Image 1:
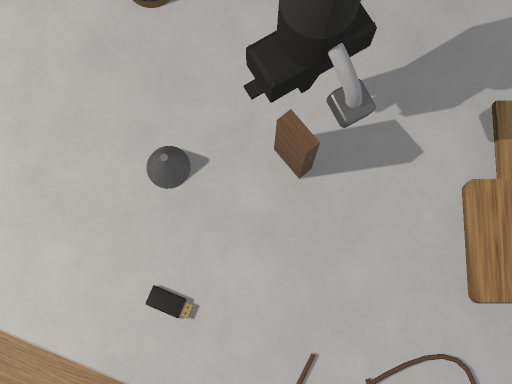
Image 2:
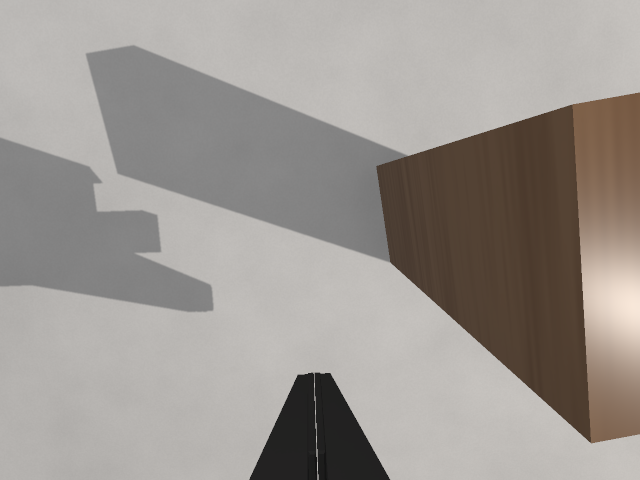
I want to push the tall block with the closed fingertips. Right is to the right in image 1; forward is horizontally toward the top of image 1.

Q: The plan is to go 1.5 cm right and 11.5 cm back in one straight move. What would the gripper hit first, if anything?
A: The tall block
